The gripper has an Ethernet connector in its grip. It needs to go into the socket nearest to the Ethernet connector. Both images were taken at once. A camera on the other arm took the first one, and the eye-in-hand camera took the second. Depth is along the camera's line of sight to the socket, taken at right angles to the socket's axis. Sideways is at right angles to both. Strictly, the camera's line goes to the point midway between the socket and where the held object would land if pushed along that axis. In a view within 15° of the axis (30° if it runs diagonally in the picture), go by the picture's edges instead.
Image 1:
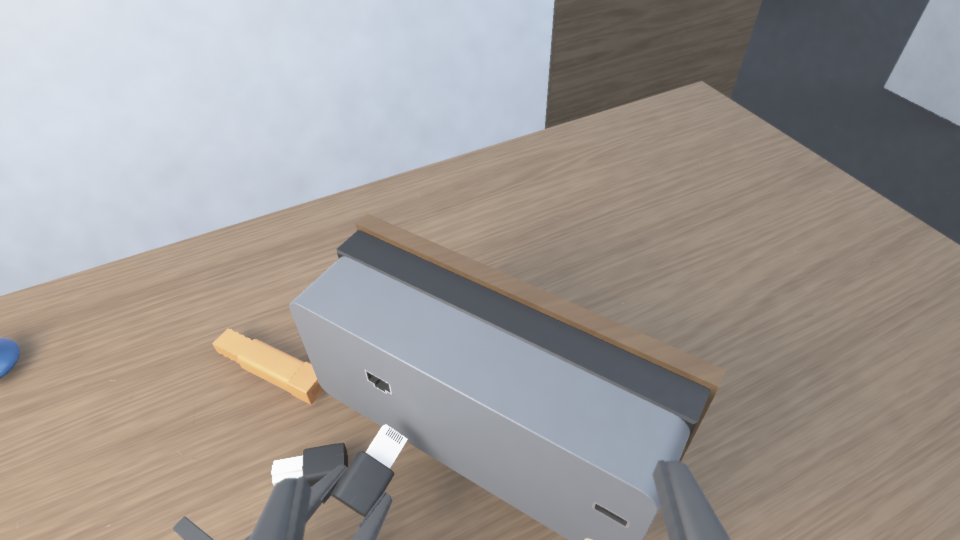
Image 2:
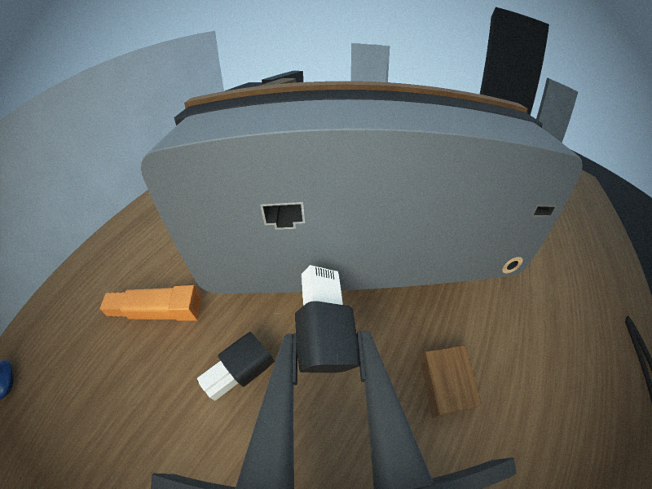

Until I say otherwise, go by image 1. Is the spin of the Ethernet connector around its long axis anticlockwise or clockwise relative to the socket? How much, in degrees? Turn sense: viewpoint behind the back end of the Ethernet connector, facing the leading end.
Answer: 32° clockwise
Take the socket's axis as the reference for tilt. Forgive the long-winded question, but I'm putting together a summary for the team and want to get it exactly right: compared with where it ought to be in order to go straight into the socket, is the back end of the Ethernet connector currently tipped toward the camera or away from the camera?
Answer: Away
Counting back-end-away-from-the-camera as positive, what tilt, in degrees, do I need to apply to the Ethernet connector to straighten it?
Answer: -6 degrees
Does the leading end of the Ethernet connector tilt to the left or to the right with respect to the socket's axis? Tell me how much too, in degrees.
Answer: 7° left
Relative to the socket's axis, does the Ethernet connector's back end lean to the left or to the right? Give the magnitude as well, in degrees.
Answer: 7° right
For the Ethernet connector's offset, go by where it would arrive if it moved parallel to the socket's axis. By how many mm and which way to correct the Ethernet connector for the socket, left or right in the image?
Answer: 20 mm left
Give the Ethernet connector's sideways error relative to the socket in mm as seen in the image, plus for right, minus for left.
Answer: +20 mm
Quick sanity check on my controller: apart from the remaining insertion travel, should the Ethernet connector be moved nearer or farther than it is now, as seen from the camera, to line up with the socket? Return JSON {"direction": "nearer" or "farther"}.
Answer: {"direction": "nearer"}
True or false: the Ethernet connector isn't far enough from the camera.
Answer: False
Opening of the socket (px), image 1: (378, 382)
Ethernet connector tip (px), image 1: (395, 432)
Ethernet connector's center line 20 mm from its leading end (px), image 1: (369, 472)
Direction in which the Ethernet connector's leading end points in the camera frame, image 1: [0.47, -0.73, 0.49]
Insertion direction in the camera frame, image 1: [0.53, -0.62, 0.58]
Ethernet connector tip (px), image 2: (319, 272)
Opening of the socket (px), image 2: (283, 213)
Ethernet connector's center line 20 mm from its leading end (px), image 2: (325, 324)
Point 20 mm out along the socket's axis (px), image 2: (277, 260)
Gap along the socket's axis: 7 mm
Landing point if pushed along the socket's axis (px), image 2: (319, 258)
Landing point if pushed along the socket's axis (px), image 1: (404, 420)
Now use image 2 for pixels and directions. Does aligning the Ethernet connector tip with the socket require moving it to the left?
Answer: Yes
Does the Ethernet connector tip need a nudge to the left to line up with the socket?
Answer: Yes
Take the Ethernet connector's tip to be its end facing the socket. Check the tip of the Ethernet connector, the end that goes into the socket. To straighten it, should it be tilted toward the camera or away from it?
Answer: Away from it
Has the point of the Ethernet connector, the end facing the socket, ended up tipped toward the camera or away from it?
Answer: Toward the camera
